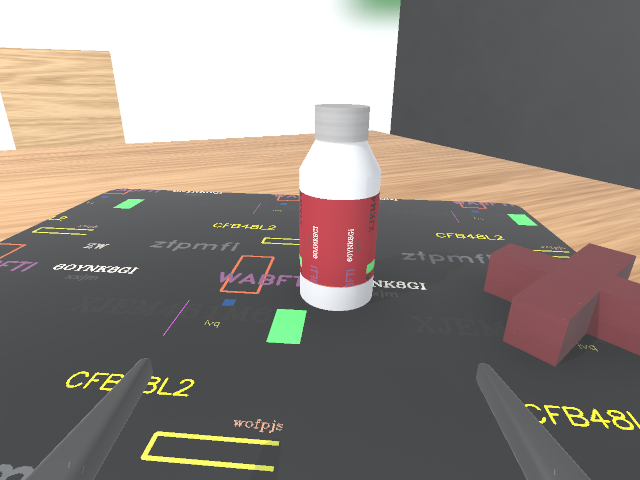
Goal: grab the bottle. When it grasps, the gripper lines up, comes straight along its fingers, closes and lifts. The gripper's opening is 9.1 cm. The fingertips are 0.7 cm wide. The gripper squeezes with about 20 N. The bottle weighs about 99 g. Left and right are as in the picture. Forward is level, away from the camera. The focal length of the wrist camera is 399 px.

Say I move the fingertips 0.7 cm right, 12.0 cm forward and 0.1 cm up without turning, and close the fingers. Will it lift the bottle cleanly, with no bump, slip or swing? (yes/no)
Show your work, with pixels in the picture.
Open fingertips: (247, 217) and (411, 220)
Their height above the table: 4.9 cm
Way in: clear.
The fingers overlap it by 1.7 cm from their tips.
Width at the pads: 4.1 cm
Once gripped, the pads press on it about 15° from head-on.
Weight: about 99 g
Center of mass: (338, 218)
The pads can hold that.
Answer: yes

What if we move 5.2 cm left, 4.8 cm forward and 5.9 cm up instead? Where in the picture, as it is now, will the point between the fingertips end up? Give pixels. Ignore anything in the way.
(160, 127)

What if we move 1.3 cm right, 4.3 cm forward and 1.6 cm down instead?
(348, 325)
